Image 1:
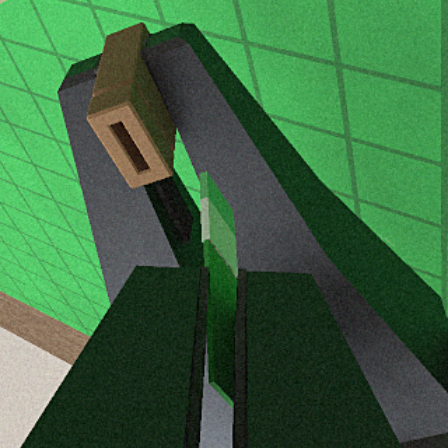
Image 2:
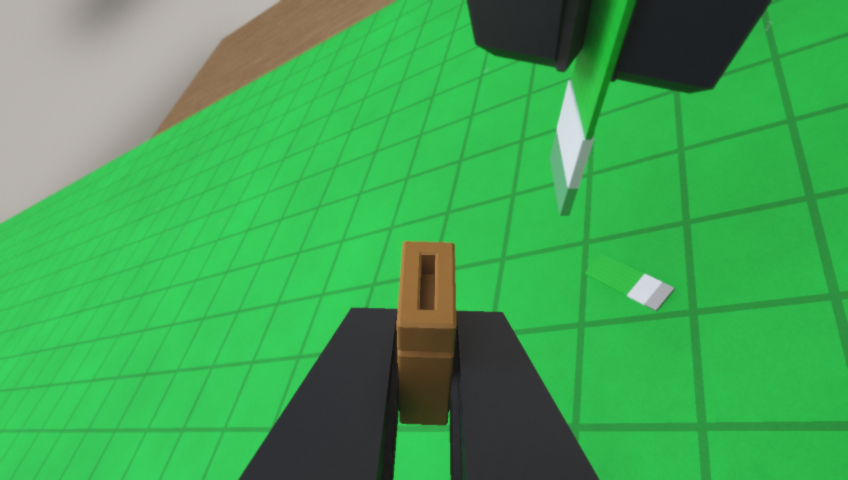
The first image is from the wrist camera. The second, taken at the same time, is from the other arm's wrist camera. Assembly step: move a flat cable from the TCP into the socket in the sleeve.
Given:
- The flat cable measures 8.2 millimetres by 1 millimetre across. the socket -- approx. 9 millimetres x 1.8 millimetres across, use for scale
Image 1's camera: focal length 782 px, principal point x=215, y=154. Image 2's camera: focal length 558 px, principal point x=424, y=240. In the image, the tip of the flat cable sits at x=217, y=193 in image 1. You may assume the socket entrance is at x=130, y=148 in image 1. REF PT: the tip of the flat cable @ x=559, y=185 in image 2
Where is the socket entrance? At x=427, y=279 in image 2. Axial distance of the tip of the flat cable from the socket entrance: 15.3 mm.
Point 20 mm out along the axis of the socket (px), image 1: x=114, y=248
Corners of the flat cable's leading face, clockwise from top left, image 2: x=549, y=157, x=558, y=157, x=569, y=216, x=559, y=216
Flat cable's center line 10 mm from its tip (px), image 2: x=580, y=108
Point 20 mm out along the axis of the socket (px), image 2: x=431, y=142
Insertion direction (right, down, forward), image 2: [-0.01, 0.72, 0.69]
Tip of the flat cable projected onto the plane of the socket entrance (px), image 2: x=536, y=284
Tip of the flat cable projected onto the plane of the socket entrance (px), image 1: x=217, y=120

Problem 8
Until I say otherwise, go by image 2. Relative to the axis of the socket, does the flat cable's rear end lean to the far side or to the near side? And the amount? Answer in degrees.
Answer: Near side, 9 degrees

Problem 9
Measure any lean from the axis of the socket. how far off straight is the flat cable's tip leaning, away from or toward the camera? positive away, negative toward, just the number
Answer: +9°

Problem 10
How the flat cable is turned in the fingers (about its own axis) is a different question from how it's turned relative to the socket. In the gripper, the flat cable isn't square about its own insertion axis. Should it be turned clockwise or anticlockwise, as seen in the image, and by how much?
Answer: clockwise, 24°

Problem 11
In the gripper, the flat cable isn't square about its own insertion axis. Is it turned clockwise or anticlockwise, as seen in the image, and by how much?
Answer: anticlockwise, 24°

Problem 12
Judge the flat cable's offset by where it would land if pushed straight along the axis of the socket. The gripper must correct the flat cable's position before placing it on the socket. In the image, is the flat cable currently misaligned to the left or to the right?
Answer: To the right

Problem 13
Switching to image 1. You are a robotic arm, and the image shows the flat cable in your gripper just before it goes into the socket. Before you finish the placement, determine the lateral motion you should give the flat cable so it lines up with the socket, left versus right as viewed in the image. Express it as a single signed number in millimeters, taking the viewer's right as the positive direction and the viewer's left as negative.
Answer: -12 mm

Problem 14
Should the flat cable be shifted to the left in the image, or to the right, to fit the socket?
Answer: It should be shifted to the left.

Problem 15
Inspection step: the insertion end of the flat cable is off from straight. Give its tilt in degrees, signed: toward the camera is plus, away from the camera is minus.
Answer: 8°

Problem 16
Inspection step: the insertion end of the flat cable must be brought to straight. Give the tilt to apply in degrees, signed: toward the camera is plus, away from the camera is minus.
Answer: -8°
